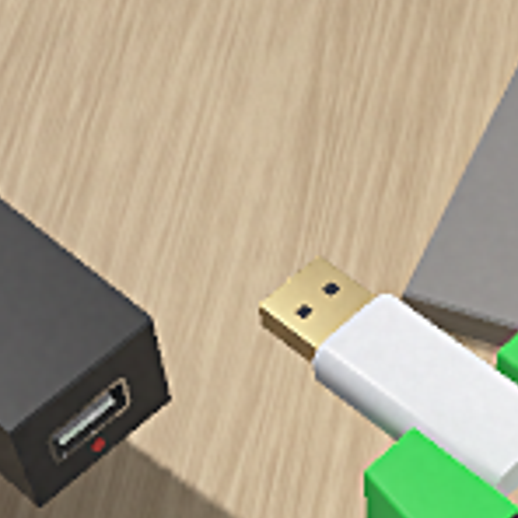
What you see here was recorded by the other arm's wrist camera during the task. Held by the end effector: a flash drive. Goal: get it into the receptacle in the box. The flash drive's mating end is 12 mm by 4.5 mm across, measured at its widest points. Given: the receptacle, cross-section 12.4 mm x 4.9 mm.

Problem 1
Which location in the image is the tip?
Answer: [289, 289]
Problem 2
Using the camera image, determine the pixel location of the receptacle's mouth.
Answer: [89, 420]
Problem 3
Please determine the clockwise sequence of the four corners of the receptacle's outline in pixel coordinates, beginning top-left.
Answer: [50, 438], [120, 381], [127, 403], [58, 459]
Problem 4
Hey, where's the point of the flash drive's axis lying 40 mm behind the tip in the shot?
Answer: [505, 450]
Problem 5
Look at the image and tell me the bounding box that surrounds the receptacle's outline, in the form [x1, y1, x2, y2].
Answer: [50, 381, 127, 459]
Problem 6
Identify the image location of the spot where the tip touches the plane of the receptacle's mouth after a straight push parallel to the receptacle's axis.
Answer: [269, 274]
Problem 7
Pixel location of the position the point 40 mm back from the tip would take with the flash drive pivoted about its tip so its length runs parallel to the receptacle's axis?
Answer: [505, 450]
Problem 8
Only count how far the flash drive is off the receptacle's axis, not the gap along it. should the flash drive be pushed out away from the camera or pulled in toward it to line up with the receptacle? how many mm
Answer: pulled in toward the camera, 14.2 mm
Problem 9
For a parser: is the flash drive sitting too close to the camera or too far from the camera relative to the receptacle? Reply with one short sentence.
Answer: It is too far from the camera.
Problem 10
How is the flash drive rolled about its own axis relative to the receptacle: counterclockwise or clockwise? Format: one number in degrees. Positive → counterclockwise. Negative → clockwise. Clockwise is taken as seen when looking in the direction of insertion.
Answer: 0
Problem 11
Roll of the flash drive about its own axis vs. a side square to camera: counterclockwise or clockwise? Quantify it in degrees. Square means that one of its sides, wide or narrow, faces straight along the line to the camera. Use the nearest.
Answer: clockwise, 29 degrees
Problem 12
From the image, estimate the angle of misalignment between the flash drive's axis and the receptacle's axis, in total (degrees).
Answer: 0 degrees
